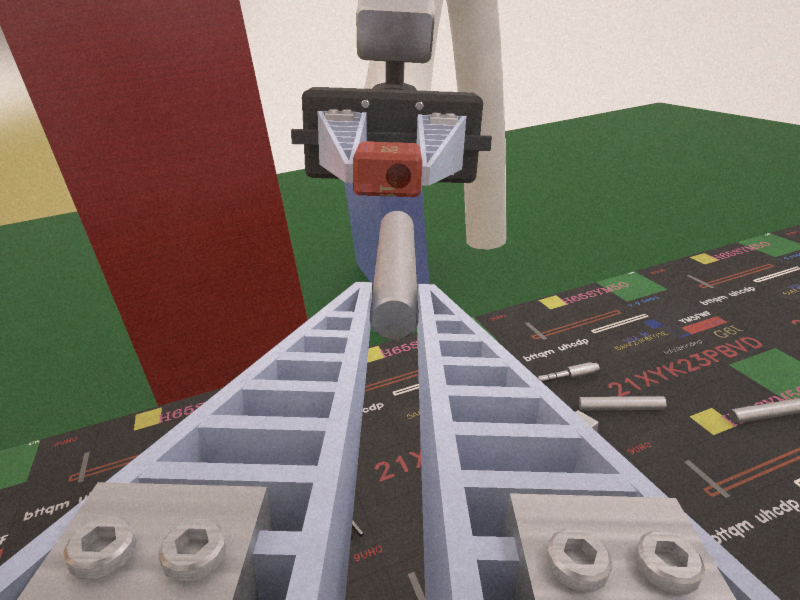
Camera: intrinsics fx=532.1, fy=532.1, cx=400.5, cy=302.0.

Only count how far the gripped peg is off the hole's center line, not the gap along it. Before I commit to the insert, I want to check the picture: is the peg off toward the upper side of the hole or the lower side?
It's off toward the lower side in the picture.

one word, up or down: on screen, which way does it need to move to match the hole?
up

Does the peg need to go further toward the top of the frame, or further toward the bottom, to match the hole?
Further toward the top
